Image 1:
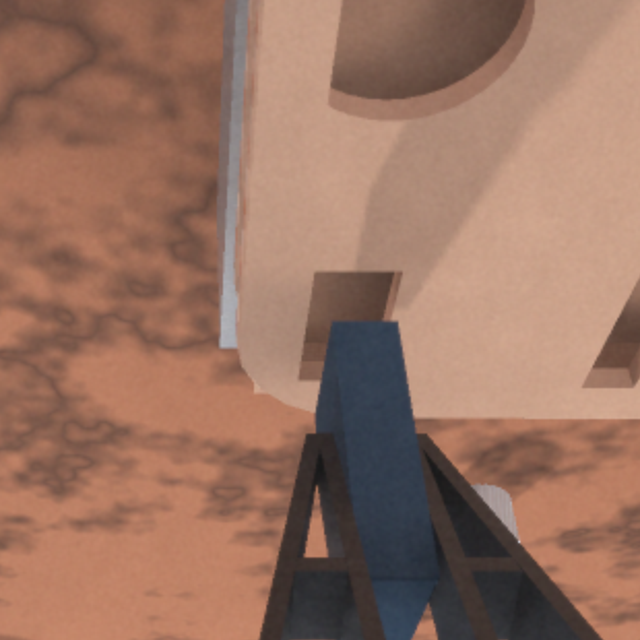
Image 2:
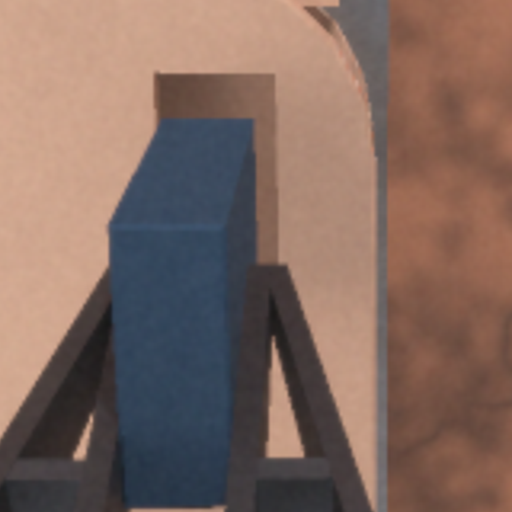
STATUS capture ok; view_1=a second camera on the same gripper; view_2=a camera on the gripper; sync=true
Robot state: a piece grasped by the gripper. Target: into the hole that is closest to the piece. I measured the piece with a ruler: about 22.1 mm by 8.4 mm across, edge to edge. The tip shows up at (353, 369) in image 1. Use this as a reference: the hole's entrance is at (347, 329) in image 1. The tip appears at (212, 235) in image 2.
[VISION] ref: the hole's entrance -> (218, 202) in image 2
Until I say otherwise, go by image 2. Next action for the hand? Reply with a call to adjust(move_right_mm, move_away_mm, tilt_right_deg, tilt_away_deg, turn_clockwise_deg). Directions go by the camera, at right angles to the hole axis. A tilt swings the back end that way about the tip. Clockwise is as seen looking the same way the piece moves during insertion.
adjust(-0.3, -1.1, 0, 0, 0)
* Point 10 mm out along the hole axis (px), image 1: (354, 389)
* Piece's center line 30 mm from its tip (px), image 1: (380, 581)
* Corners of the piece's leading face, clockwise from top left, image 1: (331, 319), (397, 319), (373, 414), (314, 414)
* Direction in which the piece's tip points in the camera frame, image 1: [0.00, -0.78, 0.63]
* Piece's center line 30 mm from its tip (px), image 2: (179, 349)
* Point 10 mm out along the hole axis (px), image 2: (209, 231)
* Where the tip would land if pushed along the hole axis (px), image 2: (218, 213)
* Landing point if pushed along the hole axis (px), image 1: (348, 325)
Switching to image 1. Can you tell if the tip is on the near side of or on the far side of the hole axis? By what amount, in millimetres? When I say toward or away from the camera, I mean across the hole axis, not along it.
Near side, 1.1 mm
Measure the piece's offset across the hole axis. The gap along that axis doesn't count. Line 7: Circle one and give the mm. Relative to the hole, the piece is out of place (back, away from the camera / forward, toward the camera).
Forward, toward the camera, 1.1 mm
